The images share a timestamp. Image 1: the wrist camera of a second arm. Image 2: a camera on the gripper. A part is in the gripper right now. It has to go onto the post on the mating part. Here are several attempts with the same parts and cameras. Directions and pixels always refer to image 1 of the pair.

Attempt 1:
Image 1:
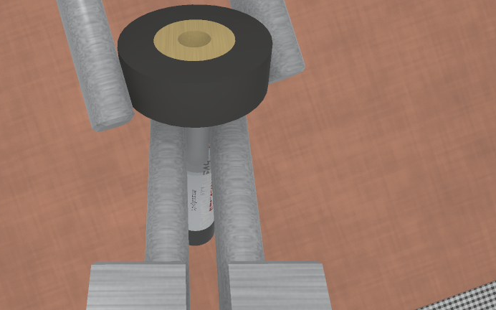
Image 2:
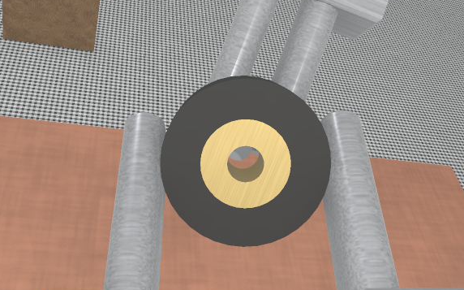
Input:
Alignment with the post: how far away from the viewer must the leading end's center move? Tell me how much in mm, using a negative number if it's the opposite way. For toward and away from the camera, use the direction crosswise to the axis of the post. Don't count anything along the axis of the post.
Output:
-0.2

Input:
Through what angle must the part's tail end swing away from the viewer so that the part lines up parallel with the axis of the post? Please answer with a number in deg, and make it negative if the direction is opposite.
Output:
0

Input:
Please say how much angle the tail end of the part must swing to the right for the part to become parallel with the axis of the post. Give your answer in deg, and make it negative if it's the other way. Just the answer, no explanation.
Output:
2
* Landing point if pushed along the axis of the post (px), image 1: (194,92)
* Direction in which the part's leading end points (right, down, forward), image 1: [0.03, 0.80, 0.60]

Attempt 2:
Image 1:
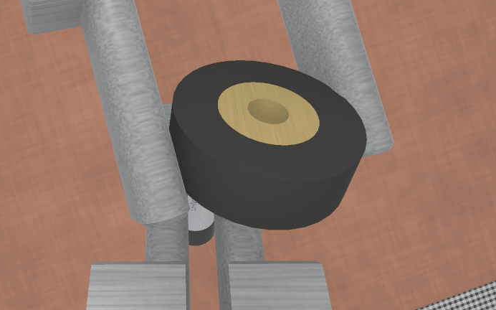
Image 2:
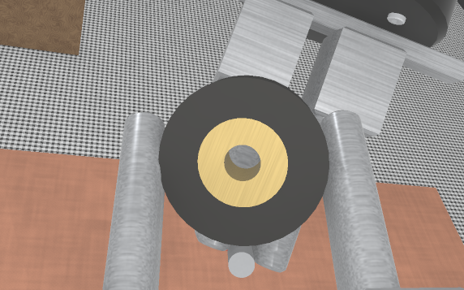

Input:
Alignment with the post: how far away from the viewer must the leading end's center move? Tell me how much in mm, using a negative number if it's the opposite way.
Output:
28.1

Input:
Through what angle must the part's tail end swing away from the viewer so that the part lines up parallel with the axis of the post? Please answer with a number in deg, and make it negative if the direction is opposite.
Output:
-2

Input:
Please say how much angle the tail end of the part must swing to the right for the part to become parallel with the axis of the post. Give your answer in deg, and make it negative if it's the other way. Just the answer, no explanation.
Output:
-6
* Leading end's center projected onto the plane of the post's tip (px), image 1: (252,171)
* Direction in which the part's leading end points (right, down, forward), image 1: [-0.11, 0.81, 0.57]

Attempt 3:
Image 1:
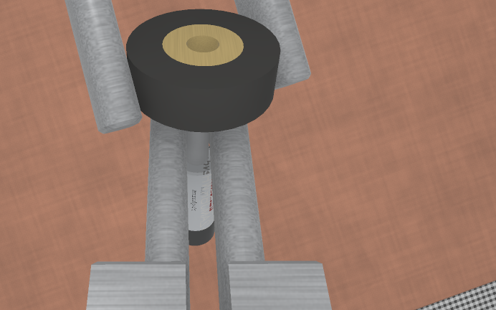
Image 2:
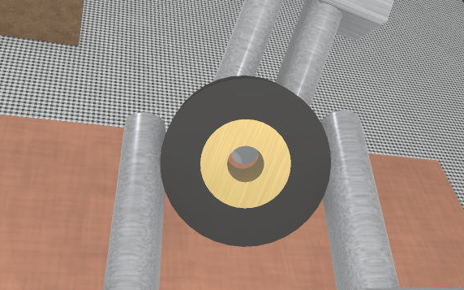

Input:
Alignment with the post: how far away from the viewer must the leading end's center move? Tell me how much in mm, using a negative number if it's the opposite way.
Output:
-0.2

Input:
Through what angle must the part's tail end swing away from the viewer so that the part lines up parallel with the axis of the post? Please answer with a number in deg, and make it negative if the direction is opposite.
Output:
0

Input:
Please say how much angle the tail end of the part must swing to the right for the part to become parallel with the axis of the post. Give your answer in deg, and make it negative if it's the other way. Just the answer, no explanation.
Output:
0
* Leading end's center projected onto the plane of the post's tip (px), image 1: (200,92)
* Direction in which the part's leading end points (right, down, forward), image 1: [0.00, 0.80, 0.60]

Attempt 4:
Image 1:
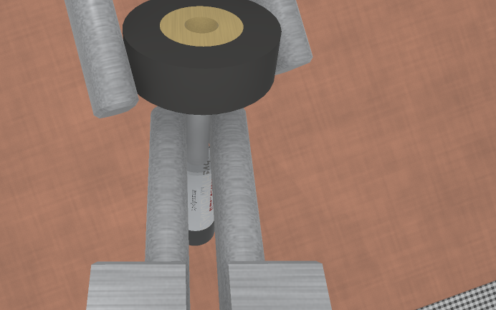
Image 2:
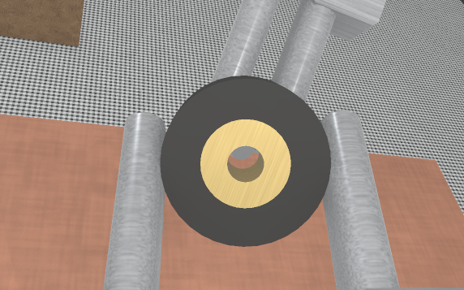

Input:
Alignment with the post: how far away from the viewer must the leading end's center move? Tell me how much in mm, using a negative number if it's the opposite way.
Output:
0.0

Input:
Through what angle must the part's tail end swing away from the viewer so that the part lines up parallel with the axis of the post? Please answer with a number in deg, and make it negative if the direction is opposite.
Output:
0

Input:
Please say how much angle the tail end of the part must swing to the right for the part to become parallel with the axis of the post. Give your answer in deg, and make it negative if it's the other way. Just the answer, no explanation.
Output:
0
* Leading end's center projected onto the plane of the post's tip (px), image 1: (199,92)
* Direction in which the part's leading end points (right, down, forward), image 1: [0.00, 0.80, 0.60]
